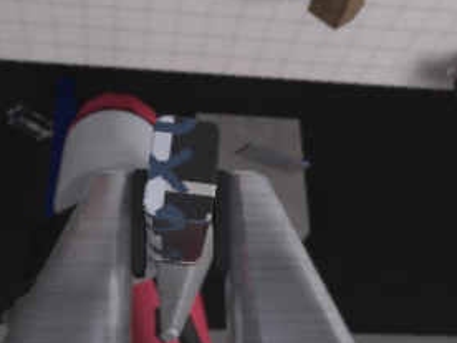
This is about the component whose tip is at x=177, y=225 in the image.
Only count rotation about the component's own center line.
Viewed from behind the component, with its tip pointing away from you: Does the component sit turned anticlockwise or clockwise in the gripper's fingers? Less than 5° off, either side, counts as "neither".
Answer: clockwise
